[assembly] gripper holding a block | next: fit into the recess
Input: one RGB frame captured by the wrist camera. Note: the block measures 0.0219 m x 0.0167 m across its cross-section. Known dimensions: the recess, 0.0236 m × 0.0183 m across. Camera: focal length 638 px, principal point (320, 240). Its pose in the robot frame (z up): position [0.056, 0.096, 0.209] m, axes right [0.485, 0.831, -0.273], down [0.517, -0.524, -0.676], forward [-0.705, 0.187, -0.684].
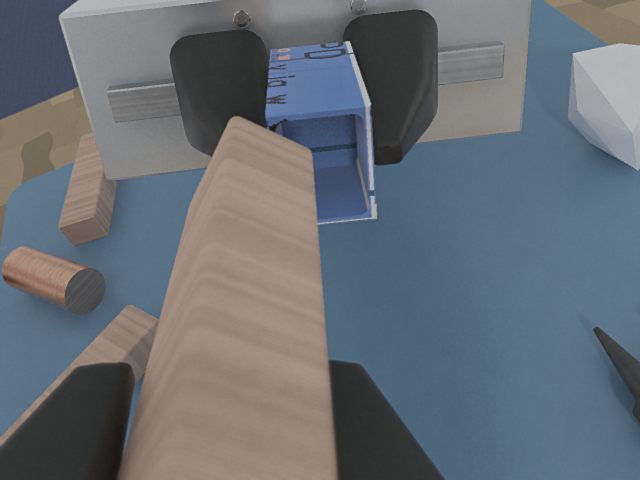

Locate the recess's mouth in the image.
(324, 170)
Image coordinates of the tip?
(250, 178)
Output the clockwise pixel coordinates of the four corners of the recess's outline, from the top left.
(273, 122), (363, 112), (370, 214), (287, 222)
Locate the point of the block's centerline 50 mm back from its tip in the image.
(230, 358)
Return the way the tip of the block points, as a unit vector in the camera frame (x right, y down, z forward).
[-0.04, -0.53, 0.84]
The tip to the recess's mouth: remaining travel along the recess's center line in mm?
12 mm
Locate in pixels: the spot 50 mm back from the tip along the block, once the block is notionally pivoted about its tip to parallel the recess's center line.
(230, 351)
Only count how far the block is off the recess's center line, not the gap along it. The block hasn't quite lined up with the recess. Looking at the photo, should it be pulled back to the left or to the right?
It should be pulled back to the right.
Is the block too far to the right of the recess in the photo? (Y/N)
N
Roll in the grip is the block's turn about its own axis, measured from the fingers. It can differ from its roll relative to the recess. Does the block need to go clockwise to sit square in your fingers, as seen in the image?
No
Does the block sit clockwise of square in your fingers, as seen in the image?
Yes
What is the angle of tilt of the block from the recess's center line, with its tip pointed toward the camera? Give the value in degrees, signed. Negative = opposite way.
1
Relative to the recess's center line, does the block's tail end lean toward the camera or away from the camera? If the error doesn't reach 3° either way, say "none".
none
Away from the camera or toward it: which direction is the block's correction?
Away from the camera.
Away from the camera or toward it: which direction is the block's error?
Toward the camera.
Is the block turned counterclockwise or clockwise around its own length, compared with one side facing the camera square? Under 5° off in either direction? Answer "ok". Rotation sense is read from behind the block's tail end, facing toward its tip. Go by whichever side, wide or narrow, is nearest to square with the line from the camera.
clockwise
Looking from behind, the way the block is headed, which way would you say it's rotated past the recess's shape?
Clockwise.
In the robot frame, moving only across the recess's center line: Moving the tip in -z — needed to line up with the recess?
yes
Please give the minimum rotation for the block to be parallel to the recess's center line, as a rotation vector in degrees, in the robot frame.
[-1, -1, 0]
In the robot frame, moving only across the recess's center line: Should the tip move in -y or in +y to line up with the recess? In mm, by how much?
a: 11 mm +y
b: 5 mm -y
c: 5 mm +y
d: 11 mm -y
a
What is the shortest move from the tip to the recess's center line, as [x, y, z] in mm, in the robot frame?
[6.9, 11.2, -7.9]
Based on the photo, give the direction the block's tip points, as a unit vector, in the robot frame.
[-0.89, 0.40, -0.20]
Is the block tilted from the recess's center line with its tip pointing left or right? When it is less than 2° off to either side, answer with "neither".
neither
